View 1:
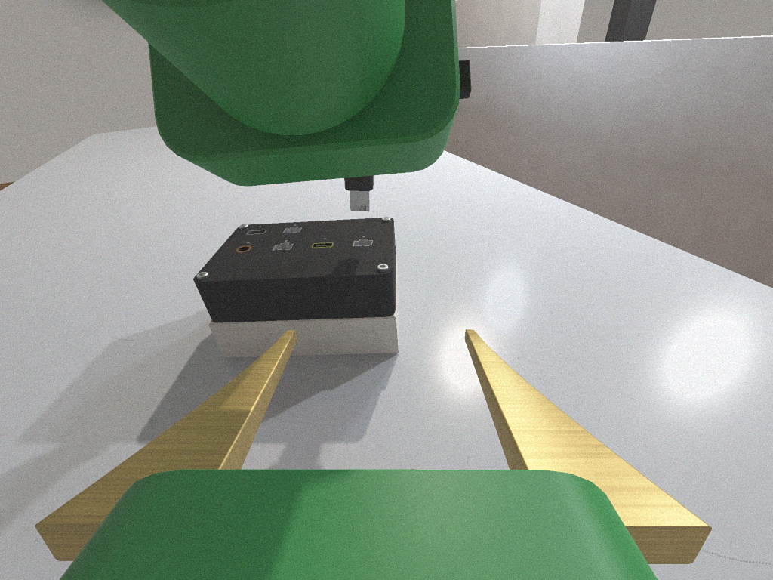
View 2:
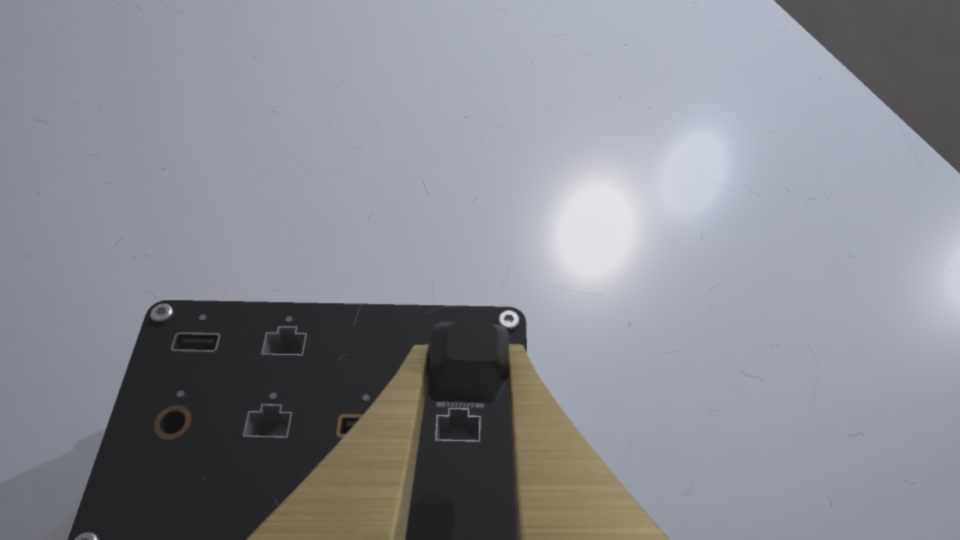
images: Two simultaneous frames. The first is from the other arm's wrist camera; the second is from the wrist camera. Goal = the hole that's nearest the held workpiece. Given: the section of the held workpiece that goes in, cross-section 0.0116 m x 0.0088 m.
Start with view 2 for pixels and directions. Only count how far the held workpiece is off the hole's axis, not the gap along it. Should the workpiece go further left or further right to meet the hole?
left
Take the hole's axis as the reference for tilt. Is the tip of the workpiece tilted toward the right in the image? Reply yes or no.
no
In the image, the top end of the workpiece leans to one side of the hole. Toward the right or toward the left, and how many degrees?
Toward the right, 4.4°
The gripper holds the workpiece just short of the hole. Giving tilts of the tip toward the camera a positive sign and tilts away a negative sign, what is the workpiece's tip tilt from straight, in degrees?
-7.4°
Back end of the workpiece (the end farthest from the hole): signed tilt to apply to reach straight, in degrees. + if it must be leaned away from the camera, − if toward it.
7.4°
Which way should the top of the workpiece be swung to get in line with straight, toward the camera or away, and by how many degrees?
Away from the camera, 7.4°
